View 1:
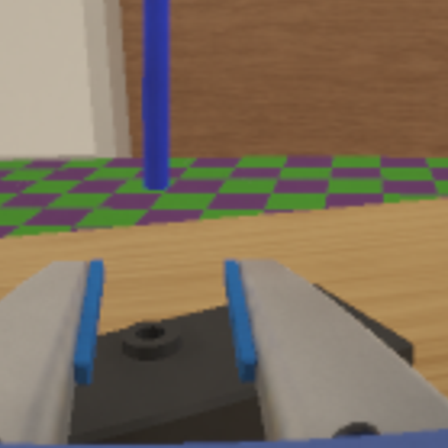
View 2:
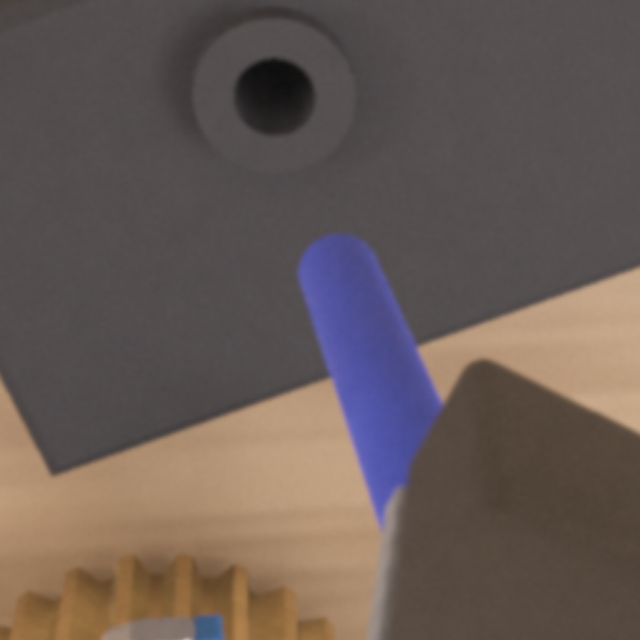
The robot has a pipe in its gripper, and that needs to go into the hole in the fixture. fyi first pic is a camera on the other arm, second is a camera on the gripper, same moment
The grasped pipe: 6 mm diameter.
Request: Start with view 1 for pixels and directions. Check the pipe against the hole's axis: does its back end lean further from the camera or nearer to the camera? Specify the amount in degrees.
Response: 7° further
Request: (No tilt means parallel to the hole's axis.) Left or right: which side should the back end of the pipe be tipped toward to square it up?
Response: Left
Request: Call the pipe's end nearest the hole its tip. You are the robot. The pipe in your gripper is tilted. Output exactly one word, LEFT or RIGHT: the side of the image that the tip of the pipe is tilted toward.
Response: LEFT
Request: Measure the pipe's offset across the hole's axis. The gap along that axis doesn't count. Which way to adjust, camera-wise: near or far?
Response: Far.
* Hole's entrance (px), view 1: (150, 332)
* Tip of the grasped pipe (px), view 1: (156, 187)
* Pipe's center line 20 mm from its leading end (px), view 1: (156, 99)
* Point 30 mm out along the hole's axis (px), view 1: (139, 216)
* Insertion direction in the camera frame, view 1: [0.05, 0.95, 0.30]
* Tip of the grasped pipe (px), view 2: (338, 272)
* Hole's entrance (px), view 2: (274, 97)
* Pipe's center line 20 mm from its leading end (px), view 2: (370, 354)
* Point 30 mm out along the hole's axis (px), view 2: (279, 218)
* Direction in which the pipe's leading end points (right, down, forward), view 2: [-0.19, -0.34, 0.92]
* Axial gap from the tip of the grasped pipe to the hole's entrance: 37 mm
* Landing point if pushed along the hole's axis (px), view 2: (322, 113)
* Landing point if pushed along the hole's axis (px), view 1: (168, 334)
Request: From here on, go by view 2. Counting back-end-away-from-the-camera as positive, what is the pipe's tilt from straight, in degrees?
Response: -7 degrees
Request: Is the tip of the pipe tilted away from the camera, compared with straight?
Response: Yes
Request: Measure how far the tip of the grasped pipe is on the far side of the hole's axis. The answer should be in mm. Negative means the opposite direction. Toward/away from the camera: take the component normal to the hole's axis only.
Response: 2
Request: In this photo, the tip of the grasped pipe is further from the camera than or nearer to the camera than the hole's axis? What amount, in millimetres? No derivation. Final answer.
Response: 2 mm further
